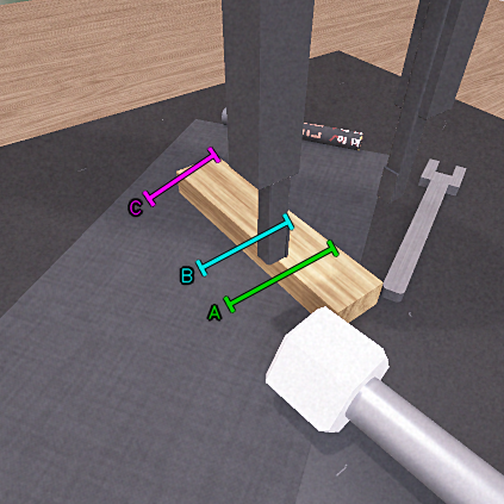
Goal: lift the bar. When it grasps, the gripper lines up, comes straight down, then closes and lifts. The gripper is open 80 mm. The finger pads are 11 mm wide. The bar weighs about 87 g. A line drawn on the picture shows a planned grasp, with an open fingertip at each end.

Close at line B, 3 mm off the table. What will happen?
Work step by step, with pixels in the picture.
Open fingertips: (201, 268) and (288, 221)
Way in: clear.
The fingers overlap it by 17 mm from their tips.
Width at the pads: 39 mm
Once gripped, the pads press on it head-on.
Weight: about 87 g
Center of mass: (265, 230), 3 mm horizontally from the middle of where it's gripped
The pads can hold that.
Answer: It's held firmly, and lifts cleanly.
